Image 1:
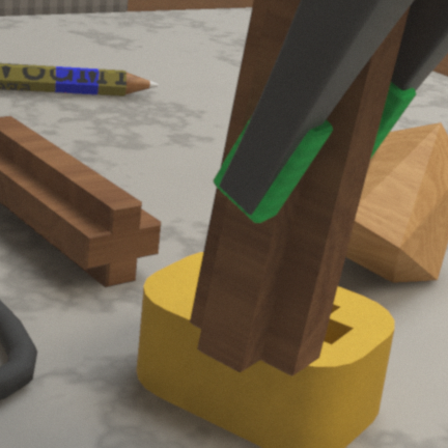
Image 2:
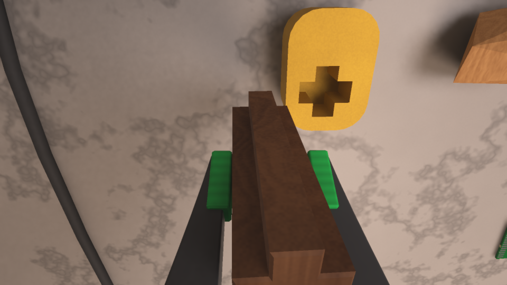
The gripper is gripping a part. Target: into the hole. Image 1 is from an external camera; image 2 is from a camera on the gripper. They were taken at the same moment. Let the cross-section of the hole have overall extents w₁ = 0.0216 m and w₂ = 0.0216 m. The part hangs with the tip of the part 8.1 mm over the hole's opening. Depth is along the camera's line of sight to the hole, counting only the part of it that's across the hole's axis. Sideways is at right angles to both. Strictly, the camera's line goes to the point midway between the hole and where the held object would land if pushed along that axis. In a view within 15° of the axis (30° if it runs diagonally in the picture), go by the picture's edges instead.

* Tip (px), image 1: (253, 342)
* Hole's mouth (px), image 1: (294, 316)
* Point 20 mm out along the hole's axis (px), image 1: (308, 224)
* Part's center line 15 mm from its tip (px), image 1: (270, 264)
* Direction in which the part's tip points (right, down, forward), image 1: [-0.18, 0.91, 0.37]
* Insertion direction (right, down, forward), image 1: [-0.10, 0.93, 0.37]
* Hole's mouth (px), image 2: (325, 92)
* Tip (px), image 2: (259, 115)
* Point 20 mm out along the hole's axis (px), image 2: (339, 109)
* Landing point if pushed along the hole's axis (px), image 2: (258, 108)
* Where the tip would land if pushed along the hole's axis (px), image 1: (247, 383)

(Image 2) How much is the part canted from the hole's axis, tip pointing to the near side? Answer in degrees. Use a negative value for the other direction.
5

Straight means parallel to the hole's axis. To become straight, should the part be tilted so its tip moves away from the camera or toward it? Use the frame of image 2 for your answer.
It should be tilted so its tip moves away from the camera.

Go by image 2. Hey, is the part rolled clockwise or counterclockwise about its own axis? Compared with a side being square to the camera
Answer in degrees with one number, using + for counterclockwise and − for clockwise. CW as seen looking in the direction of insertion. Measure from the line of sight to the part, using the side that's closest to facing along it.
-10

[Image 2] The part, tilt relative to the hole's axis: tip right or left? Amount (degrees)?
0 deg

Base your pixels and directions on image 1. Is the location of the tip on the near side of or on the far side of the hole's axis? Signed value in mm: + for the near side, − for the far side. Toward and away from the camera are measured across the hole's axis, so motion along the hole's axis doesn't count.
27.5
